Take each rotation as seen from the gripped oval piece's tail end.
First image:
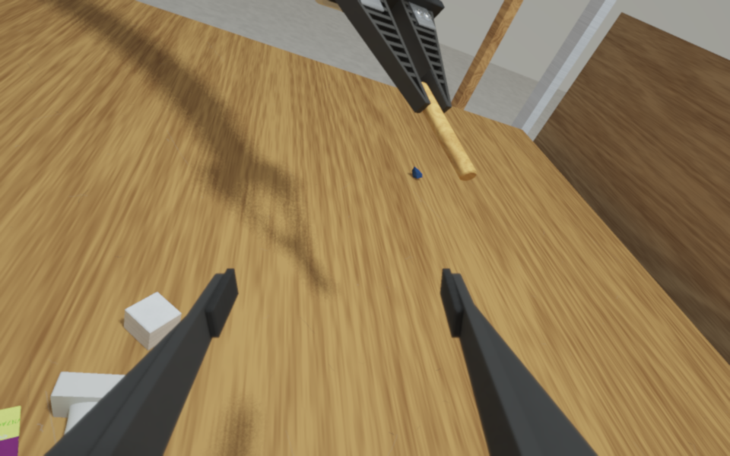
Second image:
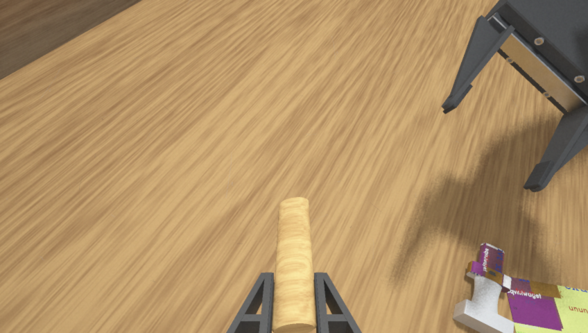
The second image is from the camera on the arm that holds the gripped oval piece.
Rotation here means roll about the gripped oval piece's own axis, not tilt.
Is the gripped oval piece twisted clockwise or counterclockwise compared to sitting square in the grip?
Counterclockwise
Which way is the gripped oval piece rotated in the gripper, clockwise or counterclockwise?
Counterclockwise
